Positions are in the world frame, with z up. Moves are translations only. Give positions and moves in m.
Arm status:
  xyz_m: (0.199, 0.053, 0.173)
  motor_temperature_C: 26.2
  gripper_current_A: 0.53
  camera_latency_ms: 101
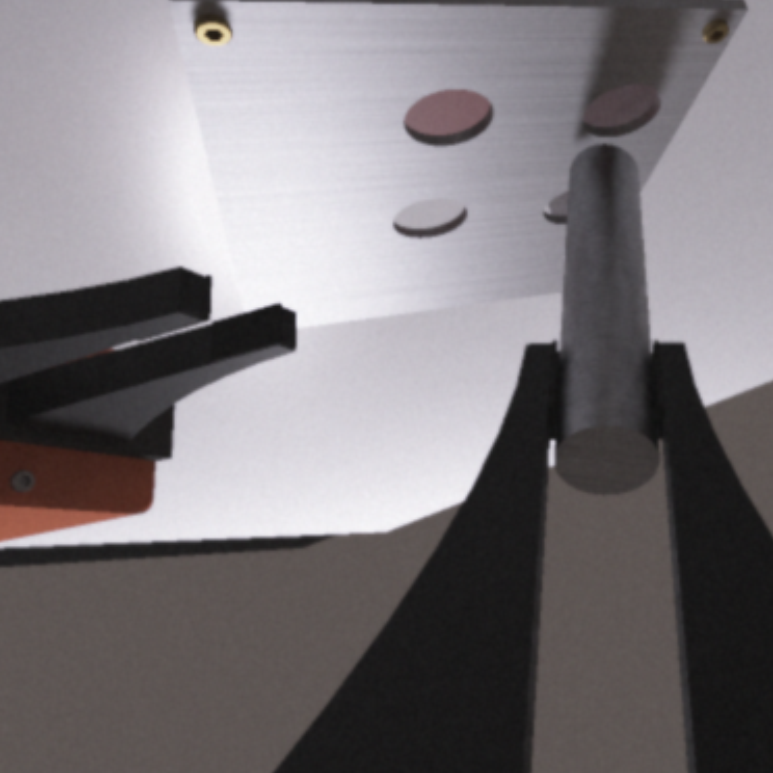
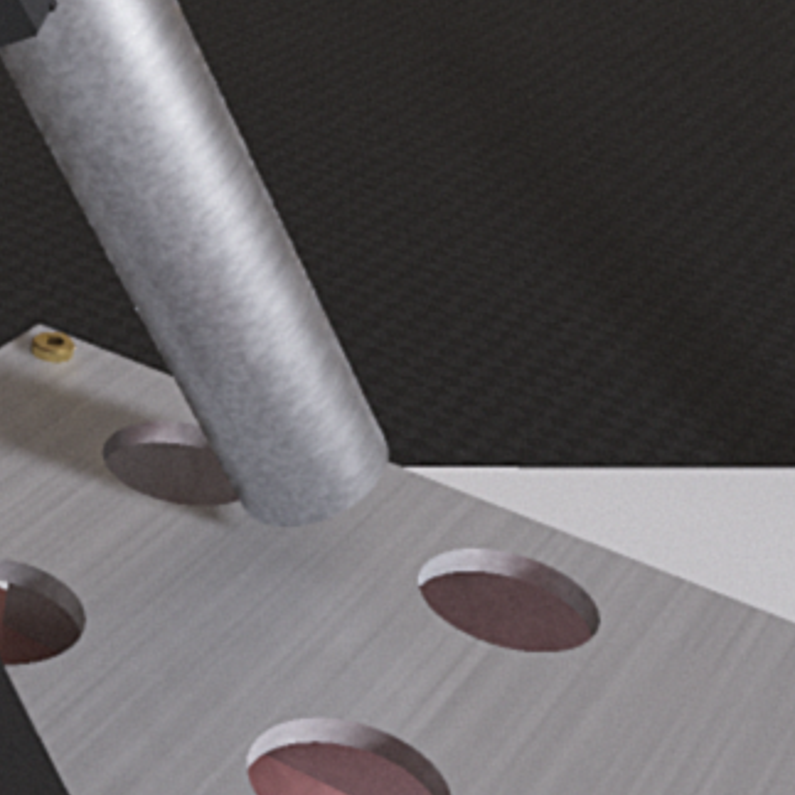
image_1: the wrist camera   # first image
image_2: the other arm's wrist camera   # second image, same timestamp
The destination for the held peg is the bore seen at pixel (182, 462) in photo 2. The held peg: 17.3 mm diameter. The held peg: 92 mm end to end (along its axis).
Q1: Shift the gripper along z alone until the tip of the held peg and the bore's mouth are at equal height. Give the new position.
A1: (0.199, 0.053, 0.167)
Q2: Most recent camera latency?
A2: 101 ms
